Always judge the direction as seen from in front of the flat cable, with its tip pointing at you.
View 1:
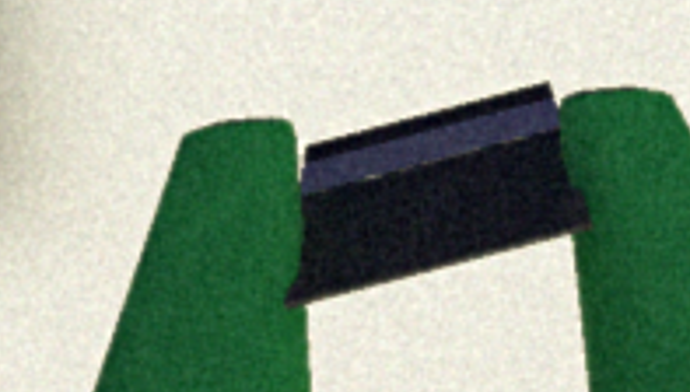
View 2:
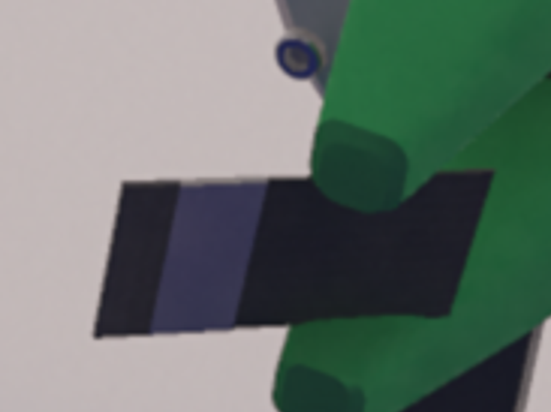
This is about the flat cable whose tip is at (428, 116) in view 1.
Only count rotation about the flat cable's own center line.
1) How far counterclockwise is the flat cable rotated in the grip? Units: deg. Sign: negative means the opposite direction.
-10.3
